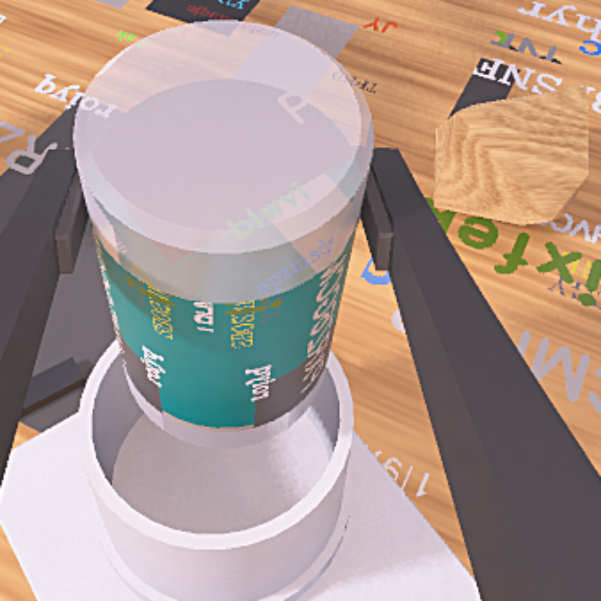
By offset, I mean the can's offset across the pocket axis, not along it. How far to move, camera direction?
10 mm toward the camera.
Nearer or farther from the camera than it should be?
farther
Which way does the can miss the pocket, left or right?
right
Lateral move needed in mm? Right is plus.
-3 mm
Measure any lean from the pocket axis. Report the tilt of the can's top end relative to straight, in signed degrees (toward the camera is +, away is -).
+6.9°
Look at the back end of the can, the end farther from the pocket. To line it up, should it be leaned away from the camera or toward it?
Away
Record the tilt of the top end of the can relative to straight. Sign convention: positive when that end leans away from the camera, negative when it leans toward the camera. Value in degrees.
-6.9°
